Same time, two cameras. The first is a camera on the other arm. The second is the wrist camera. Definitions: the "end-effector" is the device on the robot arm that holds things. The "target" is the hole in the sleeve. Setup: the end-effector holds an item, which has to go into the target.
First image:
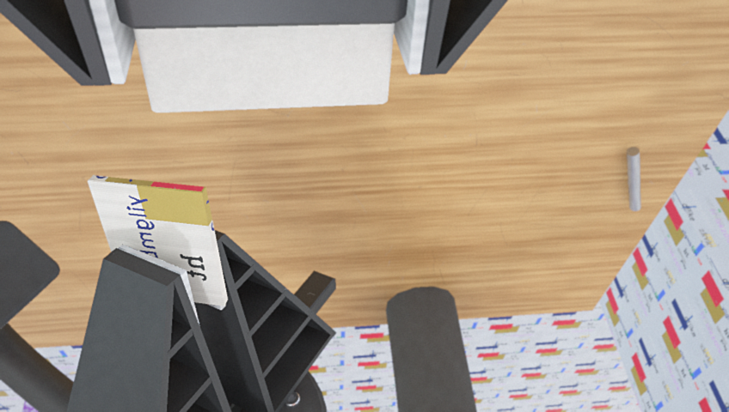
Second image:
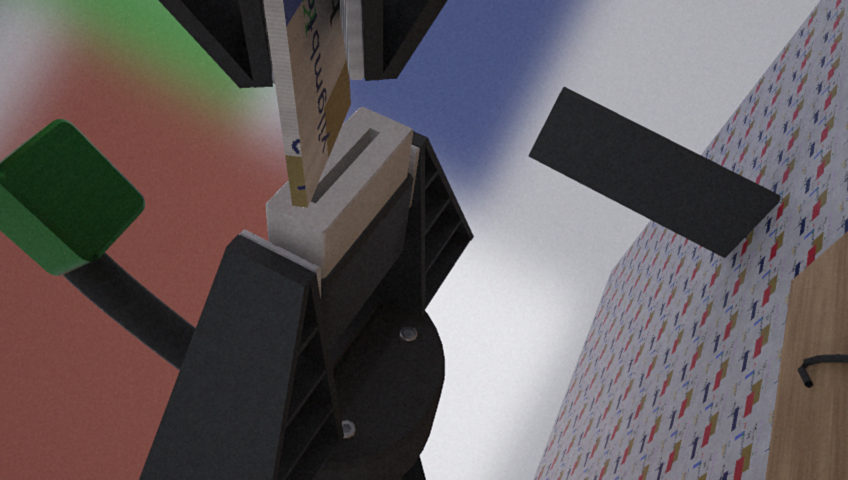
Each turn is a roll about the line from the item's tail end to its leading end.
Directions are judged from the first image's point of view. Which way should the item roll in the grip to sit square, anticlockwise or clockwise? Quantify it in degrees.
clockwise, 18 degrees
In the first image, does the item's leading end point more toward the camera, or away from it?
toward
